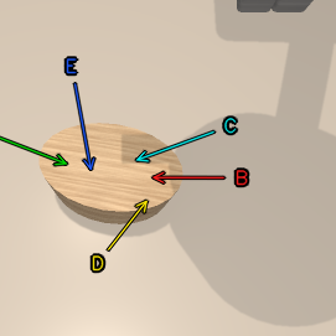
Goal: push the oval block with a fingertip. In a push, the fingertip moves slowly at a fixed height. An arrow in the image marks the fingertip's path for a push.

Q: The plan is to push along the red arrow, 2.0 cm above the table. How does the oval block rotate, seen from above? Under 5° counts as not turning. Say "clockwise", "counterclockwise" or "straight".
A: straight
